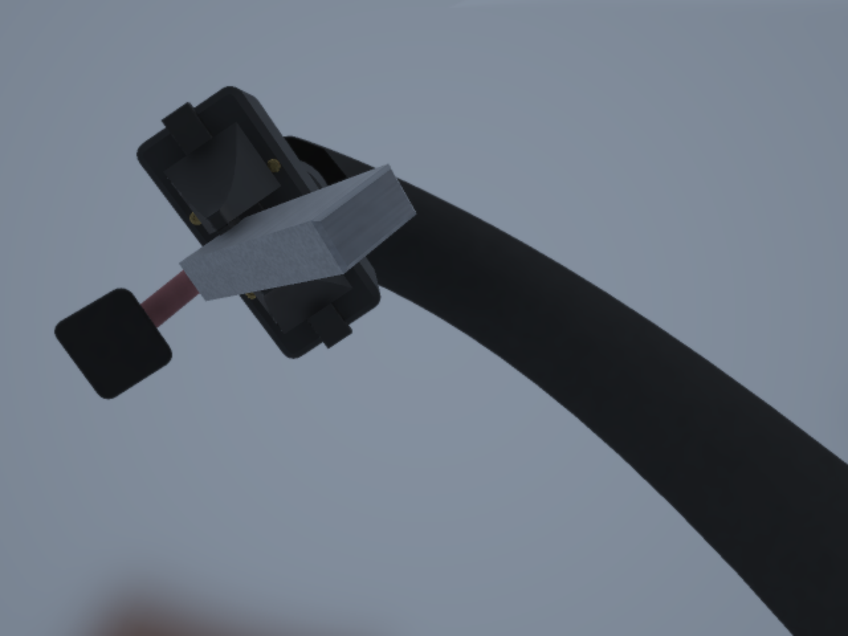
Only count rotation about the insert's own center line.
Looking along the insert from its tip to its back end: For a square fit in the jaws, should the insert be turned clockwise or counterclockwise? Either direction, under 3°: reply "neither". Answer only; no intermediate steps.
neither
